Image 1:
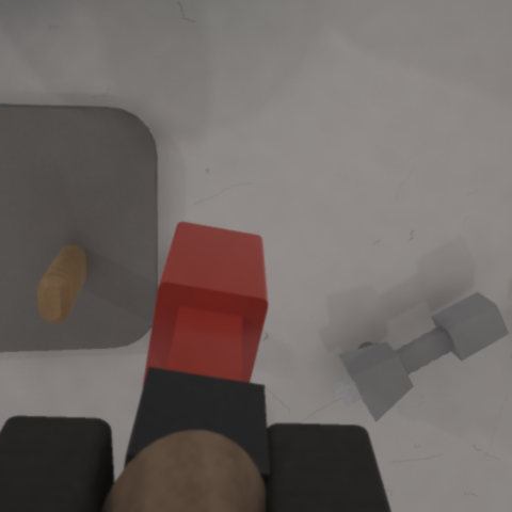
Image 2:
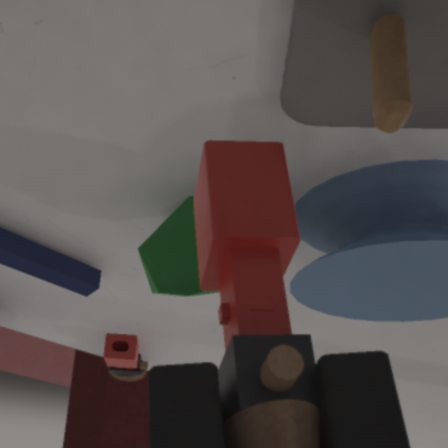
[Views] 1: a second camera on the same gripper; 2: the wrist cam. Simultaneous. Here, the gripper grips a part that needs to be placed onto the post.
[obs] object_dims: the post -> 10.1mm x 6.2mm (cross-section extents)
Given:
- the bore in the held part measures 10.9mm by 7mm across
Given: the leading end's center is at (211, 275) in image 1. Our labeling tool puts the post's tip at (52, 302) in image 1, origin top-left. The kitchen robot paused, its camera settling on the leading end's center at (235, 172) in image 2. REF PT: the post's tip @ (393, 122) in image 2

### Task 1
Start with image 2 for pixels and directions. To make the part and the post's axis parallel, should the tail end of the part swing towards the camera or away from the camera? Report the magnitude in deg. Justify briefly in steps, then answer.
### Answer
If it were straight, the part would be seen about 59° from end-on
It's seen about 51° from end-on
Its tail end leans 59 - 51 = 8° towards the camera, so its leading end points away from the camera
So: 8° away
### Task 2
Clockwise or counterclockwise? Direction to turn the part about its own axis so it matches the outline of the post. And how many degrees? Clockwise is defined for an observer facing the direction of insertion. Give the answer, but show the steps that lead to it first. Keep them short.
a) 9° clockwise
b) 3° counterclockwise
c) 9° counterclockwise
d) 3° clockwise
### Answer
Across its leading end, its midline runs from (198, 171) to (273, 173)
Matched to the post, that would run from (197, 175) to (274, 169)
So it's rolled about 9° clockwise
So: c
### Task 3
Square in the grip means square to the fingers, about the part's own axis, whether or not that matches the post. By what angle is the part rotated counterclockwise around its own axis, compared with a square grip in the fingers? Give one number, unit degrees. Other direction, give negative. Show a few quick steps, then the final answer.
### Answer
Across its leading end, its midline runs from (198, 171) to (273, 173)
Square in the fingers, that would run from (197, 175) to (274, 169)
So it's rolled about 9° clockwise
So: -9
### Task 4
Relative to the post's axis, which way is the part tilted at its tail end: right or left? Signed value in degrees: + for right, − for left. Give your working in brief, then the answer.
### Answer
Leading end at (235, 172)
50 mm back along its center line: (264, 406)
If it were straight, that would be at (226, 416)
The difference has a component of 41.9 px right
At about 5.81 px/mm, that's 41.9 / 5.81 = 7.2 mm
Its tail end leans asin(7.2 / 50) = 8° that way, so its leading end points left
So: +8
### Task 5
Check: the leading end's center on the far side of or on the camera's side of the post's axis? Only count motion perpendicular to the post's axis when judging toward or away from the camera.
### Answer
Far side
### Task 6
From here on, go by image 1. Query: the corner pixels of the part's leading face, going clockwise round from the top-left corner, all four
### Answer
(177, 219), (264, 235), (243, 327), (161, 313)
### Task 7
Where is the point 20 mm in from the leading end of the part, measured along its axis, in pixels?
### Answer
(204, 337)
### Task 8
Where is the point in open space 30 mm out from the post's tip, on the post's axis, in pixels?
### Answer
(8, 385)
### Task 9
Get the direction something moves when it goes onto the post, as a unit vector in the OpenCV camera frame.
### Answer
[-0.14, -0.21, 0.97]
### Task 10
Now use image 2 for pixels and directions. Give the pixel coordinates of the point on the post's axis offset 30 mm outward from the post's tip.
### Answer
(403, 263)
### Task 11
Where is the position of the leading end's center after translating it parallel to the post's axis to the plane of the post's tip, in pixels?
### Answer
(237, 141)
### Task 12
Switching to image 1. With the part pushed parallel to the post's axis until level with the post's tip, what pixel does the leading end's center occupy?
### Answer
(208, 262)
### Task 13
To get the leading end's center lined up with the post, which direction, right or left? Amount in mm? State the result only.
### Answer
28.4 mm left
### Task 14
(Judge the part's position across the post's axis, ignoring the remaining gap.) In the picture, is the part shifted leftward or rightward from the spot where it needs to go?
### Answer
It's shifted rightward.
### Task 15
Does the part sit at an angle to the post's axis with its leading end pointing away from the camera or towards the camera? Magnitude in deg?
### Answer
10° towards
